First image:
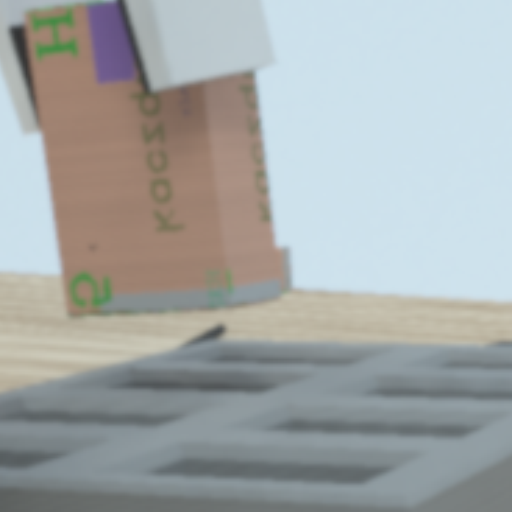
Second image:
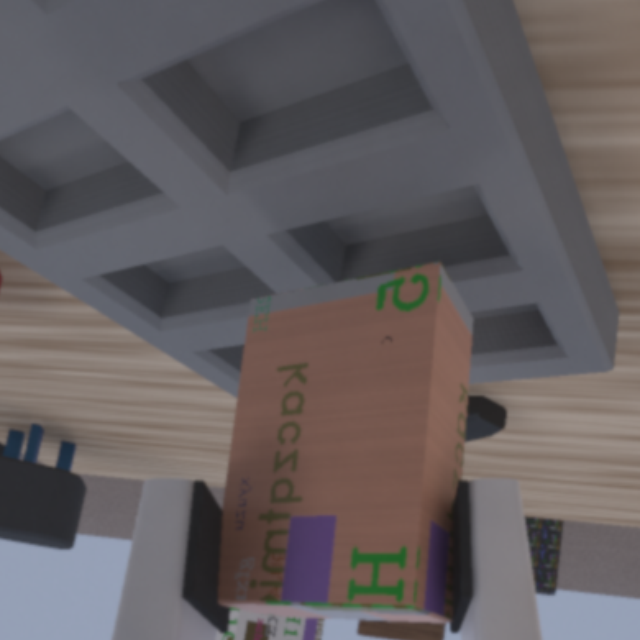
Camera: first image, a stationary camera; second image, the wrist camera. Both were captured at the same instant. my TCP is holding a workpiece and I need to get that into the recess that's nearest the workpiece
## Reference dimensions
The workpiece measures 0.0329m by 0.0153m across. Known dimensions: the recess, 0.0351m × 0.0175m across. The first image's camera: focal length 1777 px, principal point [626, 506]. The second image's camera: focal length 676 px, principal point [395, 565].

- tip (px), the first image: [175, 308]
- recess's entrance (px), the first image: [191, 380]
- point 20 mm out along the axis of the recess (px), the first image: [182, 263]
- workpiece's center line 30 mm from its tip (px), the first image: [151, 127]
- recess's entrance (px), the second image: [395, 252]
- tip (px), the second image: [362, 306]
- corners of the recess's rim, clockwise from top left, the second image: [282, 239], [471, 196], [509, 265], [337, 295]
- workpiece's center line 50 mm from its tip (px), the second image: [330, 611]
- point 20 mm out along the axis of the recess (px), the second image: [377, 361]
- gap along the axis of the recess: 13.0 mm
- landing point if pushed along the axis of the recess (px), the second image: [374, 234]
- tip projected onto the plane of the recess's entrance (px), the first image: [181, 384]
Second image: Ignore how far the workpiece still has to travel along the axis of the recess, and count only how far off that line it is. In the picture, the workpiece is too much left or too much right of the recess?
Too much left
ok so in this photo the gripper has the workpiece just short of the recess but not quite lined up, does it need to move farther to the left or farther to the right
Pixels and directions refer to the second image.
farther to the right
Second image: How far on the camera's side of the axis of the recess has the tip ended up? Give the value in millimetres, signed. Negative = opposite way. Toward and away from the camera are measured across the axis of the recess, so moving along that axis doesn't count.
3.7
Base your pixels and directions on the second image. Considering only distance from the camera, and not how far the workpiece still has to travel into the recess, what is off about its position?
It is too close to the camera
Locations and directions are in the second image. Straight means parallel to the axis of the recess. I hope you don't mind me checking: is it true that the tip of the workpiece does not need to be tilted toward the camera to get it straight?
No
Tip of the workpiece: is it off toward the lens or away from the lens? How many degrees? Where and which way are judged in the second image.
Away from the lens, 2°
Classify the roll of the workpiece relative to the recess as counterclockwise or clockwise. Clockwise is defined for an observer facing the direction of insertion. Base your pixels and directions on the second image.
clockwise
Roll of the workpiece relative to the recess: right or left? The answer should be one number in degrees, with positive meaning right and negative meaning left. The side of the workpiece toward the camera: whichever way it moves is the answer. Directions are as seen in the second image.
4
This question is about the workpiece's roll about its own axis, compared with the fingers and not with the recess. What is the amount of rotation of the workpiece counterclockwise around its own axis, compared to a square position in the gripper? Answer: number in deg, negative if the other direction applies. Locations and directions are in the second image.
24
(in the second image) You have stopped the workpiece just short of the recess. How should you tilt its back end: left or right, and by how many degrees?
Left, 3°
